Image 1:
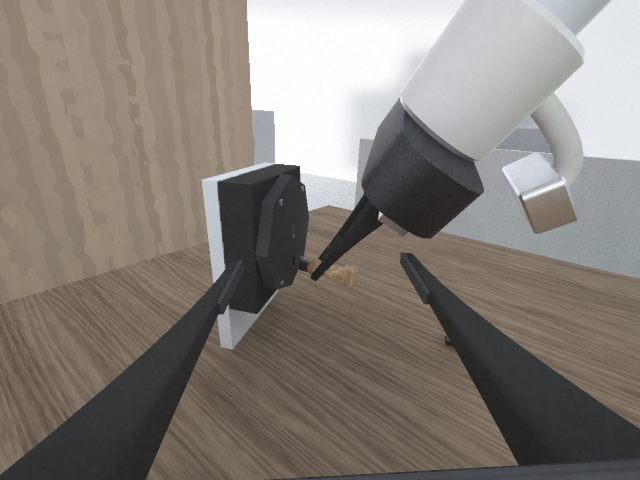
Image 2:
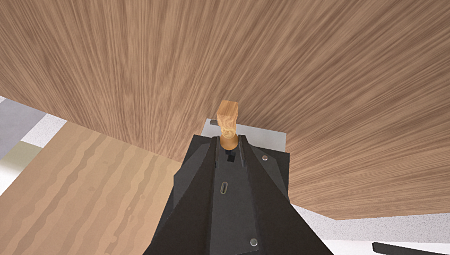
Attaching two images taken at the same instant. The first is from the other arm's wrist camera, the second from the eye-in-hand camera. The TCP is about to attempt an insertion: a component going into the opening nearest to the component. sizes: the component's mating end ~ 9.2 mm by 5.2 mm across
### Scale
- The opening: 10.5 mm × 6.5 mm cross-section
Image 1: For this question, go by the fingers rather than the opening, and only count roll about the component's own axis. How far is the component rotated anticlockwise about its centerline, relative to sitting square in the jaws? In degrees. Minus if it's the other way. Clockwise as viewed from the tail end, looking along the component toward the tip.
-16.9
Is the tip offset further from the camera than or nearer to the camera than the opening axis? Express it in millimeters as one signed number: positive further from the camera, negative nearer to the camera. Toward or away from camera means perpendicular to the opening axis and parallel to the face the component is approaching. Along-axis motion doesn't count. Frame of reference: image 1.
+3.5
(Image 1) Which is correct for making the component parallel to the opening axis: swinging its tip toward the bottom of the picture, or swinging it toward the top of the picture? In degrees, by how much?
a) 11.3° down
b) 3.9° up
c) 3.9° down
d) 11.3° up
c
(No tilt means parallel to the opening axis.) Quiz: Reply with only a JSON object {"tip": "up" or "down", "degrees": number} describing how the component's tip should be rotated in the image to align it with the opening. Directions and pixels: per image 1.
{"tip": "down", "degrees": 3.9}
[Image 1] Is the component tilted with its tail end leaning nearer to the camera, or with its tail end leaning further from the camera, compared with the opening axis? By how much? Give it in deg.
further, 5.7°
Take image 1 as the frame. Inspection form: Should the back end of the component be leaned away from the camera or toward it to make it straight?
The back end should be leaned 5.7° toward the camera.
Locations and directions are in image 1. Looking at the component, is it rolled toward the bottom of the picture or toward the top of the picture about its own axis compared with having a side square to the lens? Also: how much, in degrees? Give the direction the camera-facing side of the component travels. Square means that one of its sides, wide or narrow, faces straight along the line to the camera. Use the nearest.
Unclear from this view: probably between 5.0° down and 51.0° down. I'd look again from closer, or from another side.
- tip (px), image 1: (300, 264)
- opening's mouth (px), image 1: (293, 262)
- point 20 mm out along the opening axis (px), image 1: (314, 265)
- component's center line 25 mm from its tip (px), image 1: (326, 270)
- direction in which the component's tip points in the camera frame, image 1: [-0.97, -0.21, 0.12]
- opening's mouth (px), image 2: (231, 156)
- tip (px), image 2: (229, 150)
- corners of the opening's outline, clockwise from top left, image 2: (229, 151), (236, 152), (233, 162), (226, 161)
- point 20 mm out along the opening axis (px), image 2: (231, 146)
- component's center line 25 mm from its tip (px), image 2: (228, 133)
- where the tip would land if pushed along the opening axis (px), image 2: (229, 153)
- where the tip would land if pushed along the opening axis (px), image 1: (294, 263)
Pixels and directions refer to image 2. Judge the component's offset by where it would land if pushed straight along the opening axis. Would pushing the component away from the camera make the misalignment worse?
Yes
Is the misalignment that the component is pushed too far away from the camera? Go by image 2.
Yes
